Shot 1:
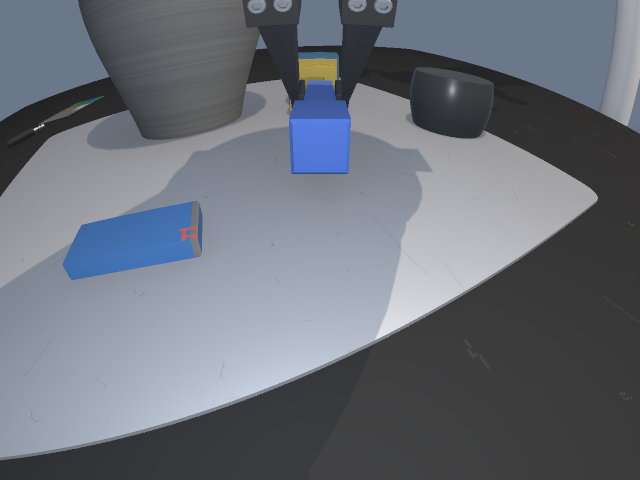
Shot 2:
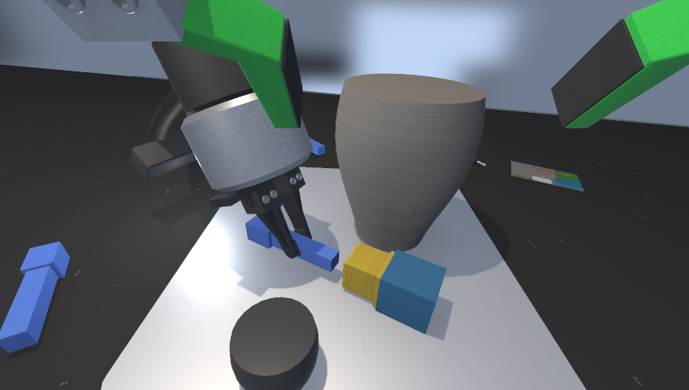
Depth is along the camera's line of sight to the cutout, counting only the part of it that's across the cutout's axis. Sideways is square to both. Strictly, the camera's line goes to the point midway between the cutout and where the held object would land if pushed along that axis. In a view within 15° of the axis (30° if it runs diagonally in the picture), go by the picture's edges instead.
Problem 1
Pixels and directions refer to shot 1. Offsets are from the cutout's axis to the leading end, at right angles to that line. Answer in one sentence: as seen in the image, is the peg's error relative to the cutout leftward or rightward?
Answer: Its error is rightward.
